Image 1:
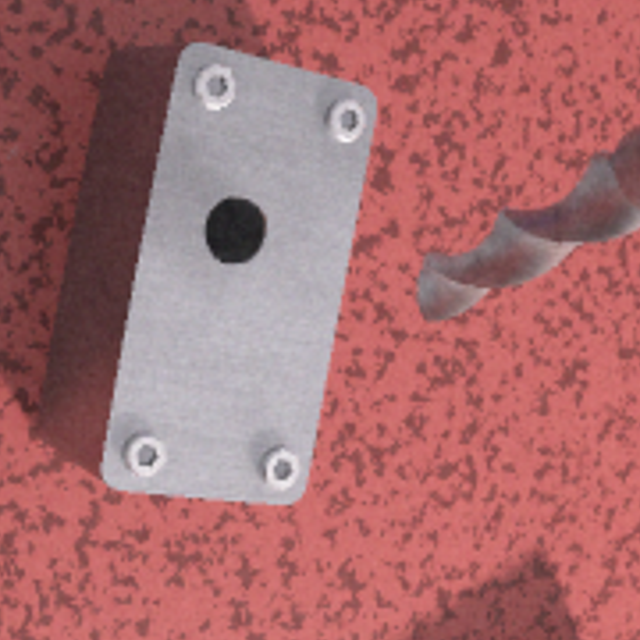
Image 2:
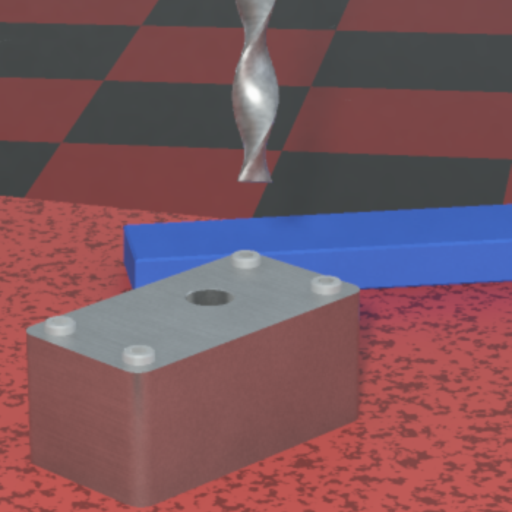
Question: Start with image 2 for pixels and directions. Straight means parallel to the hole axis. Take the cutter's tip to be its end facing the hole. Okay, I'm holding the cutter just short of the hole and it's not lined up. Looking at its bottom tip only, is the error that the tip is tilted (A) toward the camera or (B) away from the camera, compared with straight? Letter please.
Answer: A

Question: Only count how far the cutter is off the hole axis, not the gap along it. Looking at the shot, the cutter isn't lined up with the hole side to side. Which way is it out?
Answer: Right

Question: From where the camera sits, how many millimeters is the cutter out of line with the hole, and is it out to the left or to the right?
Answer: 8.5 mm, to the right

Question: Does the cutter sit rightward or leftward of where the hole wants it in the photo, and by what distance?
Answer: Rightward, 8.5 mm

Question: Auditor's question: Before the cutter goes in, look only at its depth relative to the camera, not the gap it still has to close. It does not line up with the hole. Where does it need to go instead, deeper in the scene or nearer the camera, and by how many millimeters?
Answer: Deeper in the scene, 12.0 mm

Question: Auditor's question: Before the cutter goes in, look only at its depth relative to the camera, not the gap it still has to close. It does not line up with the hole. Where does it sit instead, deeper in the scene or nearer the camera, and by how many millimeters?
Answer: Nearer the camera, 12.0 mm
